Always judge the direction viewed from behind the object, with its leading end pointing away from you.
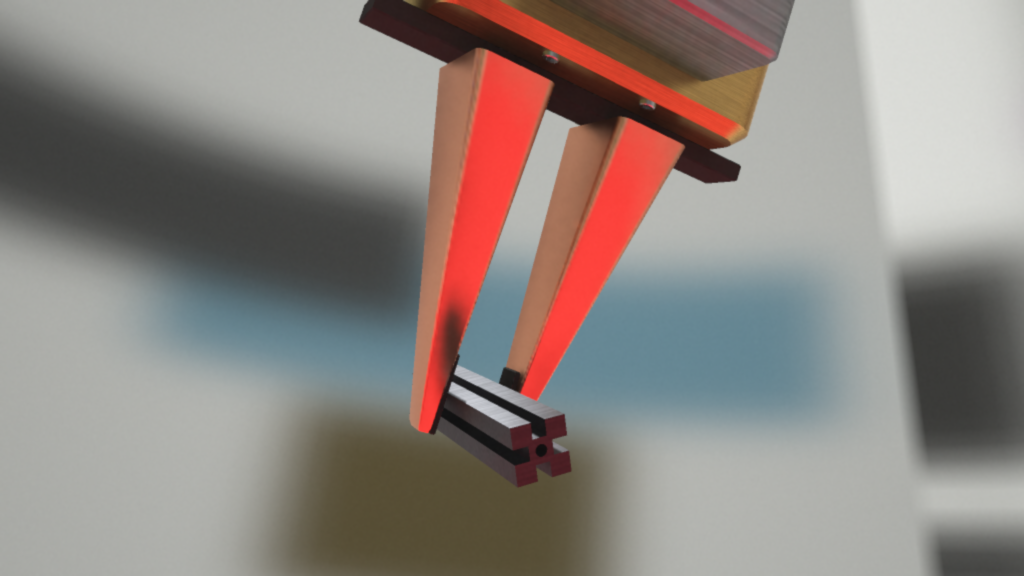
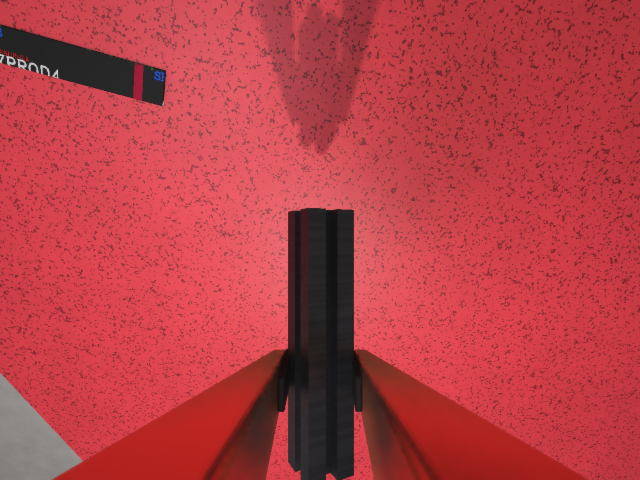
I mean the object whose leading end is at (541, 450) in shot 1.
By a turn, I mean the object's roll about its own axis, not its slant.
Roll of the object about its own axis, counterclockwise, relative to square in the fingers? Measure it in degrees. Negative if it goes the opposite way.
-27
